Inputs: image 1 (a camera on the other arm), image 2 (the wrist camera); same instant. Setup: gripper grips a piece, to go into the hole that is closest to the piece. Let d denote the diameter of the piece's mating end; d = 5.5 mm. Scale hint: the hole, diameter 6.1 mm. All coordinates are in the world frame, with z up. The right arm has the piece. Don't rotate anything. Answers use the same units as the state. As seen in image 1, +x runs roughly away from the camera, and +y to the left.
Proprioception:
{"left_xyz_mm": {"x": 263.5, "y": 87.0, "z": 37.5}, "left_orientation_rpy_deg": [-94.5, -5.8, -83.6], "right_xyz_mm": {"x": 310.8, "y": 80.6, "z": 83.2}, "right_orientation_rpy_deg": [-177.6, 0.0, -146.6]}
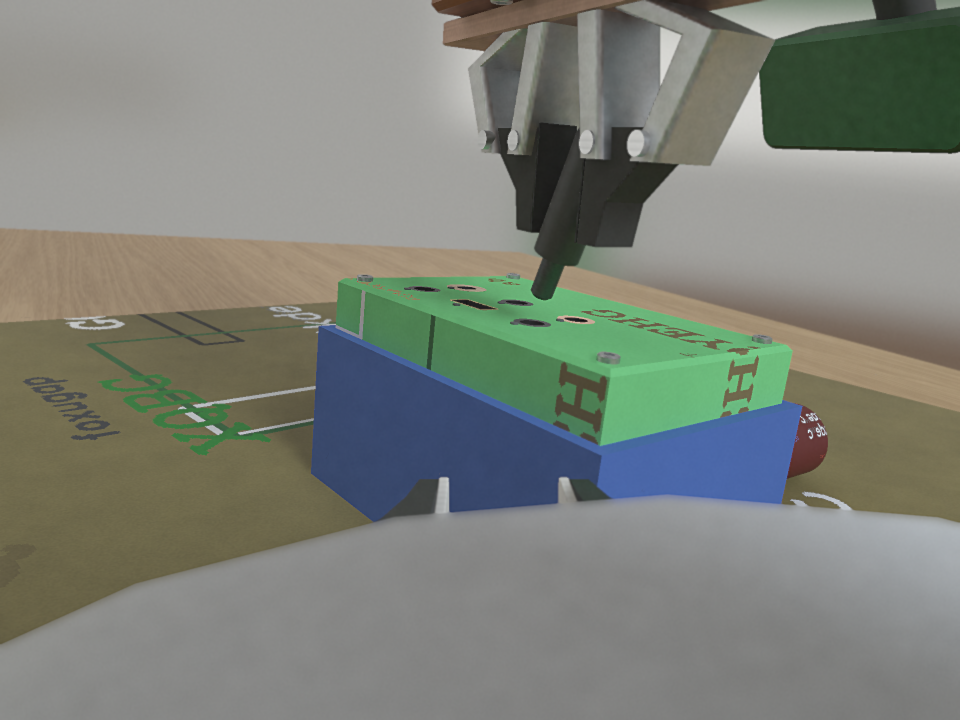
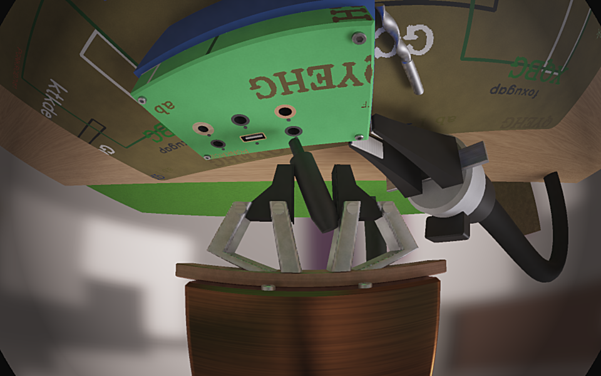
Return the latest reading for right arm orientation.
[-177.6, 0.0, -146.6]
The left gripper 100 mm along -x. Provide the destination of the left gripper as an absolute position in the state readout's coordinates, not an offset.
{"x": 163.5, "y": 87.0, "z": 37.5}
